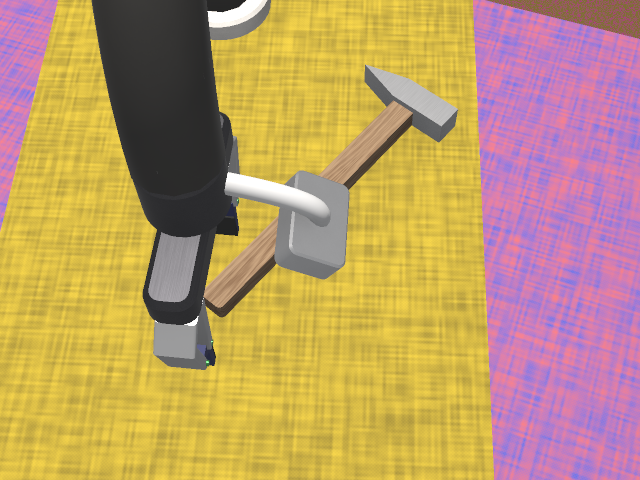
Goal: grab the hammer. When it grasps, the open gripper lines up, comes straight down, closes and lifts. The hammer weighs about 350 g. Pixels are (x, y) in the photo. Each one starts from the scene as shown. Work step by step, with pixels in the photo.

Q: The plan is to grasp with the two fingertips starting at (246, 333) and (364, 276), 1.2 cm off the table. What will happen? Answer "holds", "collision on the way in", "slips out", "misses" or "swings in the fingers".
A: Way in: clear.
Between the pads: nothing. They close 1.7 cm to the side of it.
Answer: misses

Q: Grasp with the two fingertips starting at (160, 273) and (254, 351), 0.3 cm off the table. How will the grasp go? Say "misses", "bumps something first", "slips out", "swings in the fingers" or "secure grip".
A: Way in: clear.
The fingers overlap it by 1.5 cm from their tips.
Width at the pads: 2.0 cm
Once gripped, the pads press on it head-on.
Weight: about 350 g
Center of mass: (399, 118), 22.8 cm horizontally from the middle of where it's gripped
That's more twist than the pads can resist.
Answer: swings in the fingers

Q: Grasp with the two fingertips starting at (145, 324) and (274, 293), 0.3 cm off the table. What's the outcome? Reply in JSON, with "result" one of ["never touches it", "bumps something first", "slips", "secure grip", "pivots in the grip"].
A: Way in: clear.
The fingers overlap it by 1.5 cm from their tips.
They meet a corner or a slope.
That's too steep for friction to hold.
Answer: {"result": "slips"}

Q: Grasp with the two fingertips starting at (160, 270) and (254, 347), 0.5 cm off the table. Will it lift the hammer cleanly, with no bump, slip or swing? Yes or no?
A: Way in: clear.
The fingers overlap it by 1.3 cm from their tips.
Width at the pads: 2.0 cm
Once gripped, the pads press on it head-on.
Weight: about 350 g
Center of mass: (399, 118), 22.8 cm horizontally from the middle of where it's gripped
That's more twist than the pads can resist.
Answer: No

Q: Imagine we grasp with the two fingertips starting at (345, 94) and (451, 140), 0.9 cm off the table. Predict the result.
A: Way in: clear.
The fingers overlap it by 1.4 cm from their tips.
Width at the pads: 5.4 cm
Once gripped, the pads press on it about 10° from head-on.
Weight: about 350 g
Center of mass: (399, 118), 1.0 cm horizontally from the middle of where it's gripped
The pads can hold that.
Answer: It's held firmly, and lifts cleanly.

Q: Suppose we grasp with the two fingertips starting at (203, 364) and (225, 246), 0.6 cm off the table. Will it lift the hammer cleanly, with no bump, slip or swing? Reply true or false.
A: Way in: clear.
The fingers overlap it by 1.2 cm from their tips.
They only catch its edge, so the first finger pushes it aside.
Answer: false

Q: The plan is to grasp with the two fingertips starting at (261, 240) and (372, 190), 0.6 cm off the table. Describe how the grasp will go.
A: Way in: a finger hits the hammer at (259, 233).
Answer: A finger hits the hammer on the way in.

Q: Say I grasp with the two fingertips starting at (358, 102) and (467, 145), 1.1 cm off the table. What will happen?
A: Way in: clear.
The fingers overlap it by 1.2 cm from their tips.
Width at the pads: 5.5 cm
Once gripped, the pads press on it about 15° from head-on.
Weight: about 350 g
Center of mass: (399, 118), 1.0 cm horizontally from the middle of where it's gripped
The pads can hold that.
Answer: It's held firmly, and lifts cleanly.
